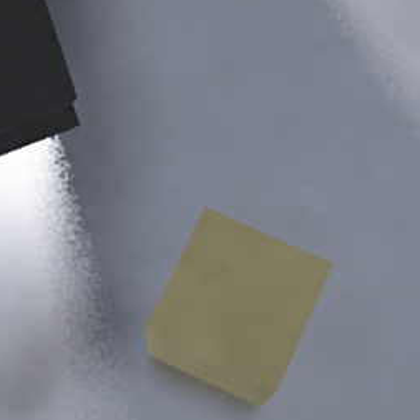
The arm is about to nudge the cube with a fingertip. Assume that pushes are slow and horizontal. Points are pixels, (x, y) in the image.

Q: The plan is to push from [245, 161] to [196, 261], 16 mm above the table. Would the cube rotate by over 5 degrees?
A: Yes
